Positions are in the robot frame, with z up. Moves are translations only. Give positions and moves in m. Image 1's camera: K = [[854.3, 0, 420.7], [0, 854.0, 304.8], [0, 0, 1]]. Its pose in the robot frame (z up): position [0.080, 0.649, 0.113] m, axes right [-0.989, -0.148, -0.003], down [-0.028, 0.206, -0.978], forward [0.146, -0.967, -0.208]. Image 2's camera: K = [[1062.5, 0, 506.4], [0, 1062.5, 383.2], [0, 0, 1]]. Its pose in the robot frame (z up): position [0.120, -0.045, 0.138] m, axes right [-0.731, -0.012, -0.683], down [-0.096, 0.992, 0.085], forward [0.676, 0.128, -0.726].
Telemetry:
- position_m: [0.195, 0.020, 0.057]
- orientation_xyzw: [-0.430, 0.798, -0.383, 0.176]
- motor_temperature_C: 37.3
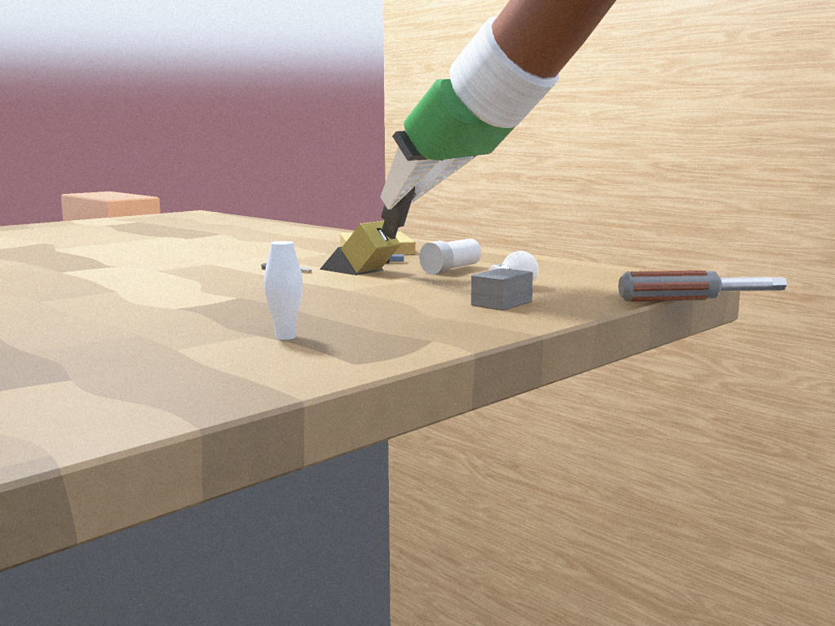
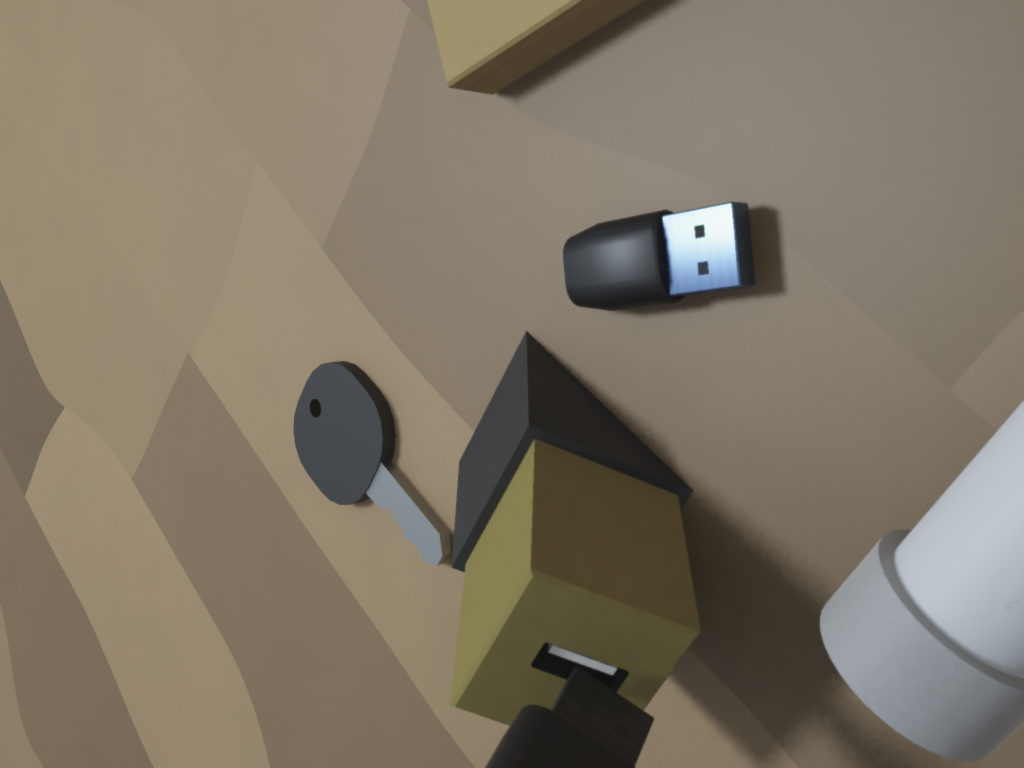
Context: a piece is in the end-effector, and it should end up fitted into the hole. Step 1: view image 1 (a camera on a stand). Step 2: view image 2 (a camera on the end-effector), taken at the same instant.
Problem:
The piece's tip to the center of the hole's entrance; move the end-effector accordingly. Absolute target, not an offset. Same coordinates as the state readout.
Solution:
[0.200, 0.017, 0.057]
